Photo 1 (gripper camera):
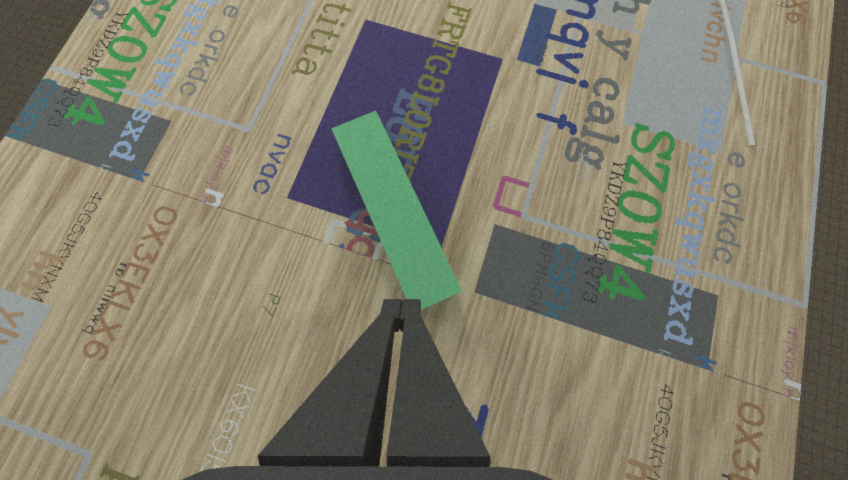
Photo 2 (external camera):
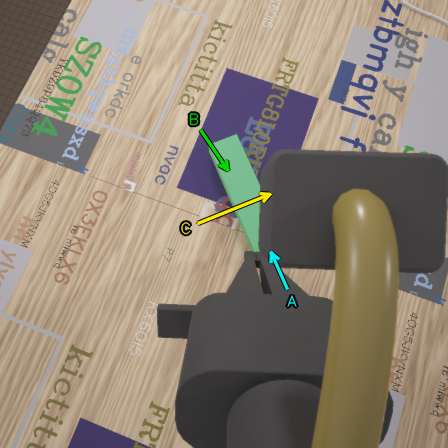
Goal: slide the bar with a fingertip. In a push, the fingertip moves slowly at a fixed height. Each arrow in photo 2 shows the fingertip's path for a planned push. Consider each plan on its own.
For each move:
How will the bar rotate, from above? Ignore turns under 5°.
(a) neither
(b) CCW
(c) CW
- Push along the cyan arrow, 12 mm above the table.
a
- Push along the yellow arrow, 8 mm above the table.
b
